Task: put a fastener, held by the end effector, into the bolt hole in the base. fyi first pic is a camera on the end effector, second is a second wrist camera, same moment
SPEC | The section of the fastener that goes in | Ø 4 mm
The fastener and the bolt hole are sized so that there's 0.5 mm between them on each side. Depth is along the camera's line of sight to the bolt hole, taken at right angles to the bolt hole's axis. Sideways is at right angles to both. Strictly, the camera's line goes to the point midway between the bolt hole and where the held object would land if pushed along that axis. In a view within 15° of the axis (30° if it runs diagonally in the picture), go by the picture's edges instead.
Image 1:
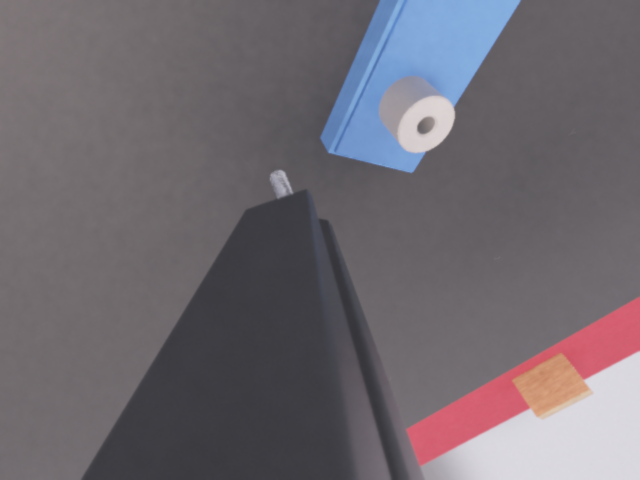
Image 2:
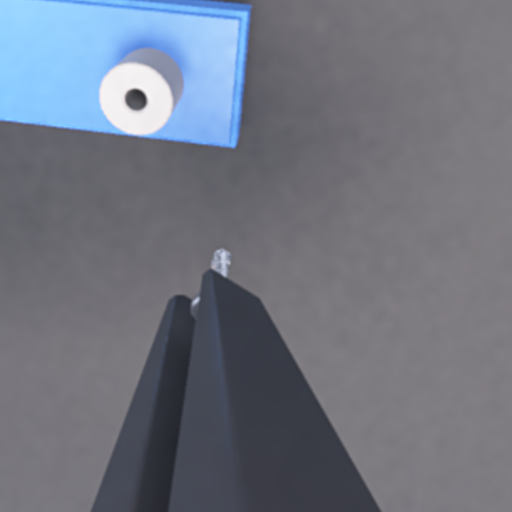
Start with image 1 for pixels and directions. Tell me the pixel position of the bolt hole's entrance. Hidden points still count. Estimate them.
(426, 126)

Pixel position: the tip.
(277, 176)

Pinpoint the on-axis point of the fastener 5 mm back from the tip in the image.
(282, 188)

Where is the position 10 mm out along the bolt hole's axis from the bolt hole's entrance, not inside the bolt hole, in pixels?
(446, 146)

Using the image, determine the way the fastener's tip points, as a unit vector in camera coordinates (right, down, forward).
[-0.27, -0.68, 0.68]

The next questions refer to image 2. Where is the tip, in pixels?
(222, 256)

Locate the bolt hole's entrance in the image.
(135, 100)

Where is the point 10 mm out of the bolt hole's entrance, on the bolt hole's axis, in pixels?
(121, 117)

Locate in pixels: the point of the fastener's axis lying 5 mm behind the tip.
(219, 269)

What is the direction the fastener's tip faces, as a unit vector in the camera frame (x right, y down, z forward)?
[0.13, -0.46, 0.88]

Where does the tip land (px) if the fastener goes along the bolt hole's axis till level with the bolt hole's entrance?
(224, 250)

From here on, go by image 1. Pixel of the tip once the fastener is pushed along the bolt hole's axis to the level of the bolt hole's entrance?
(275, 170)
